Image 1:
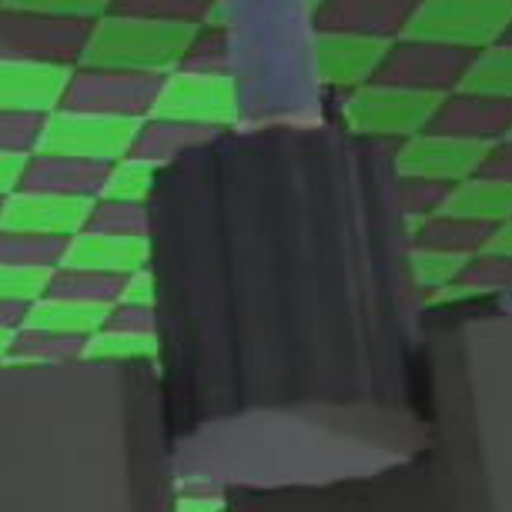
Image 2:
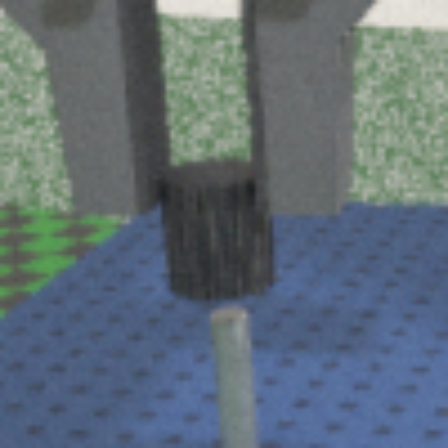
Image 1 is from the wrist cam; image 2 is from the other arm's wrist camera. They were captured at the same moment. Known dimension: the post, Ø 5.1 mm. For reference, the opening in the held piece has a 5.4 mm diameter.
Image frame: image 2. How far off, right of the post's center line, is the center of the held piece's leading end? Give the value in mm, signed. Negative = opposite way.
-0.4
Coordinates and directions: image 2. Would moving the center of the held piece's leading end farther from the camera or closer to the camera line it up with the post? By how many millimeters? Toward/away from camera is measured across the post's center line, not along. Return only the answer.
Closer, 1.6 mm
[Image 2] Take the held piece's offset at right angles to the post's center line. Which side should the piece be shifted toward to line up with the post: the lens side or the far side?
the lens side
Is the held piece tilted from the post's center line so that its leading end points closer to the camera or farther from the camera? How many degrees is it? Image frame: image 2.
0°
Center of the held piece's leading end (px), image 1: (271,179)
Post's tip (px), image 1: (280,131)
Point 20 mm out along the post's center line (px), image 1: (319,460)
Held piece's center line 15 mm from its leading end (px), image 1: (299,430)
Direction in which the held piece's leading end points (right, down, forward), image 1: [-0.06, -0.83, 0.56]
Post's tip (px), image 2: (228,313)
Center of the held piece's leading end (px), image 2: (222,283)
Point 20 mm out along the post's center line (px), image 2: (216,172)
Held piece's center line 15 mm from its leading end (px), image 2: (213,178)
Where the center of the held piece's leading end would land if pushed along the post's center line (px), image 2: (225,309)
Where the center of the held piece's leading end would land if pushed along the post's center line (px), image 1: (264,122)
